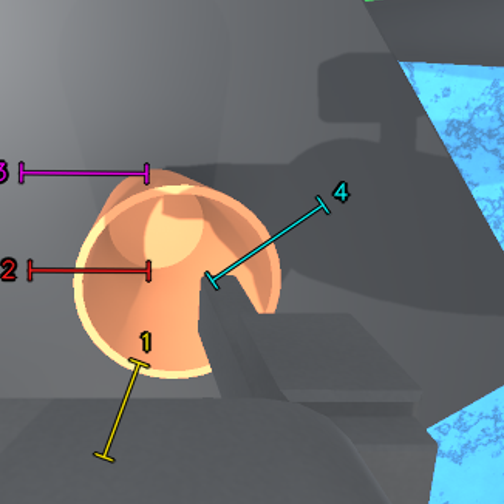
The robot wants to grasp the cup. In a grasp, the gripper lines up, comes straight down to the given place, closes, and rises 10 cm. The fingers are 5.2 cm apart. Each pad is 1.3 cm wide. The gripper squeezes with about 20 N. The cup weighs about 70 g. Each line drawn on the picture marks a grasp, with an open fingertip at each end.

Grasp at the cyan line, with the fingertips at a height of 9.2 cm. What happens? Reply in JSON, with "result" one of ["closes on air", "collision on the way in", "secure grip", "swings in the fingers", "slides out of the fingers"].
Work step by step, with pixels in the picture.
Open fingertips: (212, 280) and (323, 205)
Way in: clear.
Between the pads: nothing. They close 0.3 cm short of it.
Answer: {"result": "closes on air"}
